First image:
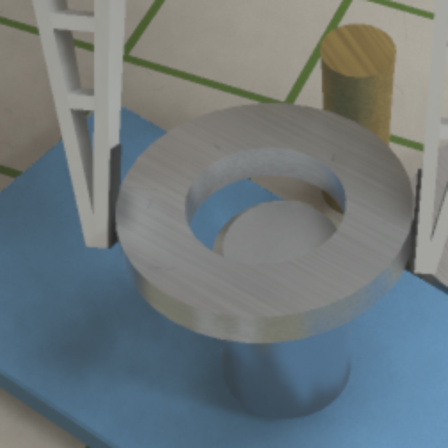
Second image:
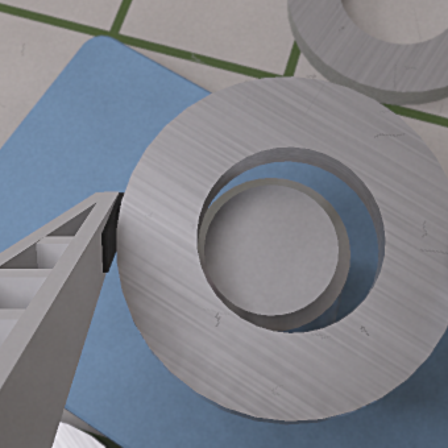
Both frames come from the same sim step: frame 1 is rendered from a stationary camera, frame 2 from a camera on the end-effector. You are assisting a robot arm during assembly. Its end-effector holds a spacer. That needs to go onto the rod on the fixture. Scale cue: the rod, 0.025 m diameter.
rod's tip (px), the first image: [282, 247]
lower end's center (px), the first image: [268, 231]
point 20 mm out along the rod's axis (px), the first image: [280, 171]
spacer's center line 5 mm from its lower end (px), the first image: [266, 211]
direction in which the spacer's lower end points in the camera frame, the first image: [-0.03, 0.64, 0.77]
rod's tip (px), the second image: [271, 248]
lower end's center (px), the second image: [288, 247]
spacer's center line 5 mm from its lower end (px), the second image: [290, 239]
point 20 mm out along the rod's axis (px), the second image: [272, 204]
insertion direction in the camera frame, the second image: [0.00, 0.46, 0.89]
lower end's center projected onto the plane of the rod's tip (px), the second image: [288, 253]
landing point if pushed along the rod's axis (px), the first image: [268, 242]

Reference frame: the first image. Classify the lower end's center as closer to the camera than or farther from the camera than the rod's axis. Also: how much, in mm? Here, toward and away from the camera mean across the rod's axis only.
farther, 1 mm

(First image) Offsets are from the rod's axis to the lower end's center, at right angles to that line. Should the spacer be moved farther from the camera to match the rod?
No

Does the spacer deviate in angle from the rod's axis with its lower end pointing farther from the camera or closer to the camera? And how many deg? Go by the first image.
closer, 3.9°

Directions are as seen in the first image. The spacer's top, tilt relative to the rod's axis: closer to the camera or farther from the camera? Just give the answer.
farther

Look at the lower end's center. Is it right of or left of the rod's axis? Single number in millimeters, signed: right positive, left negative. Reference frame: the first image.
-2

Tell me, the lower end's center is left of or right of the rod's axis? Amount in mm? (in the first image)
left, 2 mm

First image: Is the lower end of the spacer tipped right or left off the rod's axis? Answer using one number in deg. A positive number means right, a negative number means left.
1.8

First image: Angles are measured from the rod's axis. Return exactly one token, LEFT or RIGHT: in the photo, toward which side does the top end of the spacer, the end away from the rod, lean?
LEFT

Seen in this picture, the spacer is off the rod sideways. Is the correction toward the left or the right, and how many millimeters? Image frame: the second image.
Toward the left, 3 mm
